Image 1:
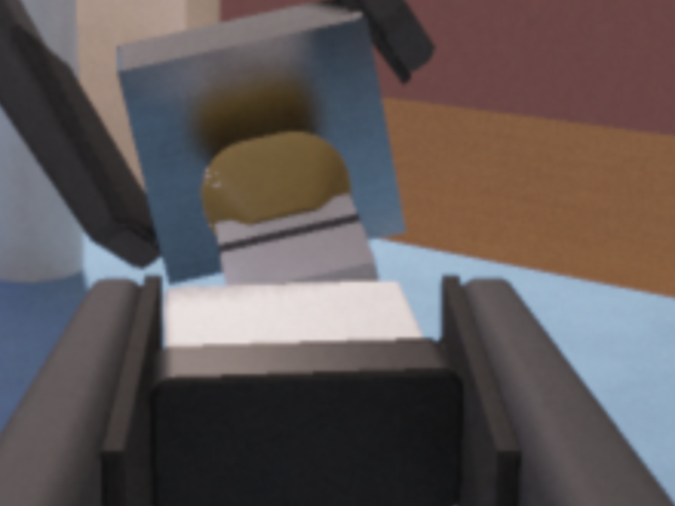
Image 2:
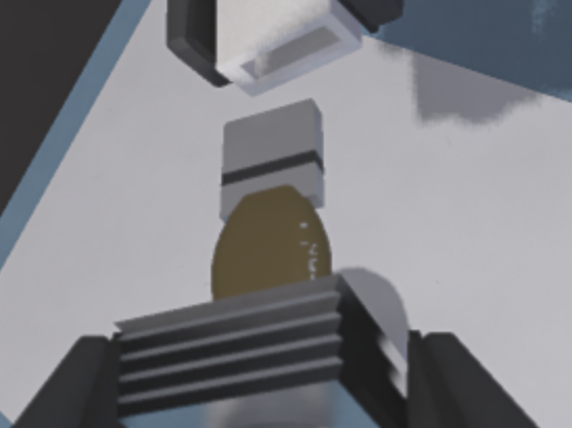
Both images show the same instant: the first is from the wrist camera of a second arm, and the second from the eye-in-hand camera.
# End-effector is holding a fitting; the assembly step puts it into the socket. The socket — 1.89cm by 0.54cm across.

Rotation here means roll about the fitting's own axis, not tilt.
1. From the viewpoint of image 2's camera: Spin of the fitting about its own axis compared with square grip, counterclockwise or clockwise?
counterclockwise
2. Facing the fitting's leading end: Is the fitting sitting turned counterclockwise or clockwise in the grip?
clockwise
